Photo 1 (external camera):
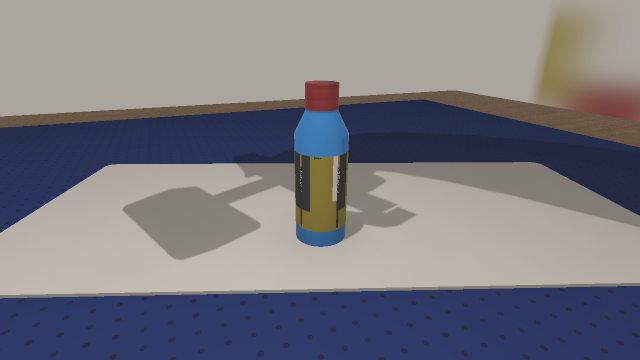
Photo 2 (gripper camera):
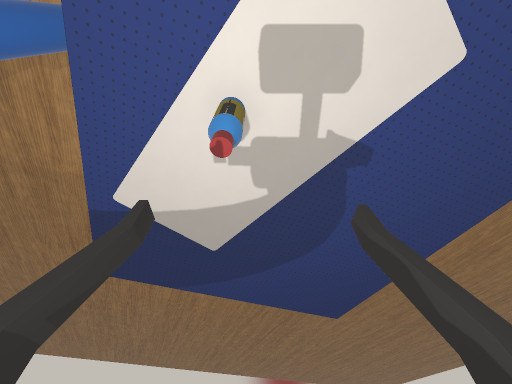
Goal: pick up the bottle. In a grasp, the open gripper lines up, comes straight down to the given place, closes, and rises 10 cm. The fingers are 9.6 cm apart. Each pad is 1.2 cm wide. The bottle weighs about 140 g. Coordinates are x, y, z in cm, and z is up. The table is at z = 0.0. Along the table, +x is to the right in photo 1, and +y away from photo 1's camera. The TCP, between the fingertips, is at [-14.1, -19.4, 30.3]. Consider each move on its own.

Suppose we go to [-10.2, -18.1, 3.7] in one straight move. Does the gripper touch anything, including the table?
Yes

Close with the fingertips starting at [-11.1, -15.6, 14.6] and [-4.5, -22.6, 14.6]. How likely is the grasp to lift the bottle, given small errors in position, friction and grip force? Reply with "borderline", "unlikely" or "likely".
unlikely

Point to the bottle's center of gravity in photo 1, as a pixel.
[321, 174]

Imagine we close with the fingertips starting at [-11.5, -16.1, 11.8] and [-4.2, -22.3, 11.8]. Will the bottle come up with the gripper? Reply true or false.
true

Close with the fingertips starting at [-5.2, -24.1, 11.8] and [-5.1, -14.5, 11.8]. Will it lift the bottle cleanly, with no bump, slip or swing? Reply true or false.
false

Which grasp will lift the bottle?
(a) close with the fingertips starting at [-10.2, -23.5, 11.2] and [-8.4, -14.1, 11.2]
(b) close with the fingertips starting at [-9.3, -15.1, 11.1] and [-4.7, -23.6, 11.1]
(b)
